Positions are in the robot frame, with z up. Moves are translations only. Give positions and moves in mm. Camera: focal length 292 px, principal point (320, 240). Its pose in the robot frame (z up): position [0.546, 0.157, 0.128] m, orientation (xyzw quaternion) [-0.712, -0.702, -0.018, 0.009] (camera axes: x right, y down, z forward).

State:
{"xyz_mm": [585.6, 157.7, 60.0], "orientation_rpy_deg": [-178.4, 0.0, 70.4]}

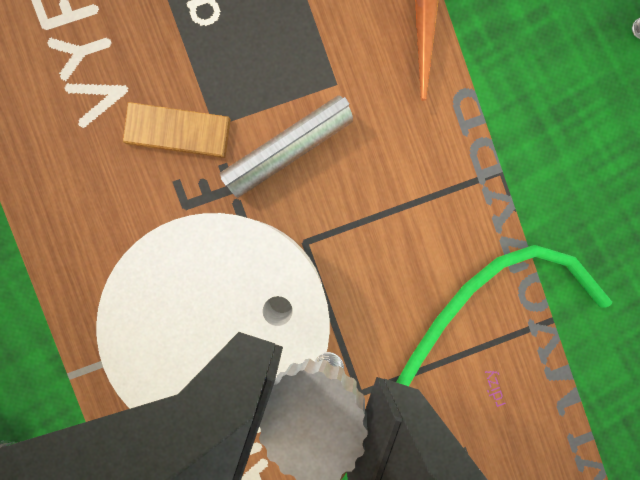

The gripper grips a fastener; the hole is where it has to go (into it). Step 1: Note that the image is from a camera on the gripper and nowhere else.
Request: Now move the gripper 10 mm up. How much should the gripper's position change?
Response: [0.0, 0.0, 10.0]

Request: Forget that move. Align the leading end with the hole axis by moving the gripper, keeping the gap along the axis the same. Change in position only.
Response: [-15.7, -17.5, 0.0]
